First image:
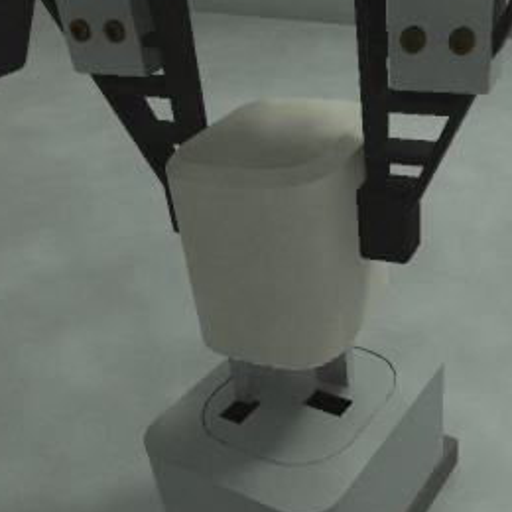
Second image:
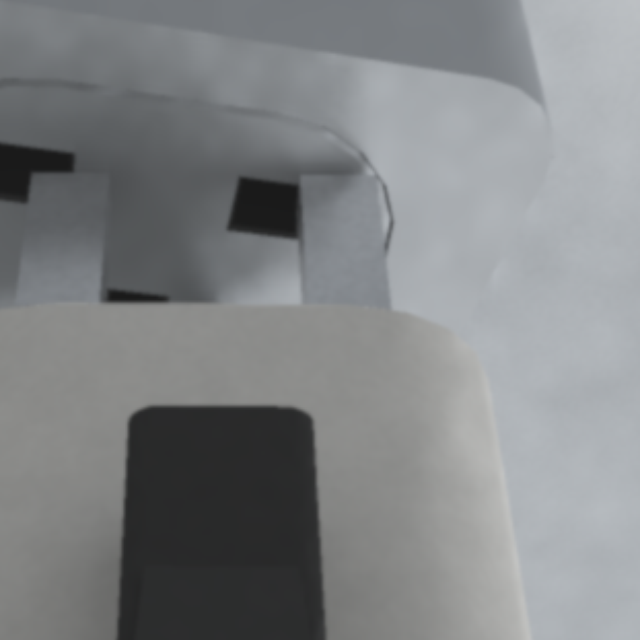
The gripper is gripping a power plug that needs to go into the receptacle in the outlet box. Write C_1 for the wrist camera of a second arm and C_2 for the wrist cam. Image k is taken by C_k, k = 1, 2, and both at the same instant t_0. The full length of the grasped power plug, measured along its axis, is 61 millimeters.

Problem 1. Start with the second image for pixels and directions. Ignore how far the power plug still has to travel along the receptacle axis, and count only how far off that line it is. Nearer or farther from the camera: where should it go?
farther
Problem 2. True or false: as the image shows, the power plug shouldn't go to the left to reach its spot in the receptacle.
False
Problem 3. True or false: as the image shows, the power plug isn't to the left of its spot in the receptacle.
True
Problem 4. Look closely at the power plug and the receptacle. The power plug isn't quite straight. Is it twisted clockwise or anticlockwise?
anticlockwise
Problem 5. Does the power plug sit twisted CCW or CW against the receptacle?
It sits twisted 9° CCW.
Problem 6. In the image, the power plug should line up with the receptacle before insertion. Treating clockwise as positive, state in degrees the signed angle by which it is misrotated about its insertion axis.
-9°
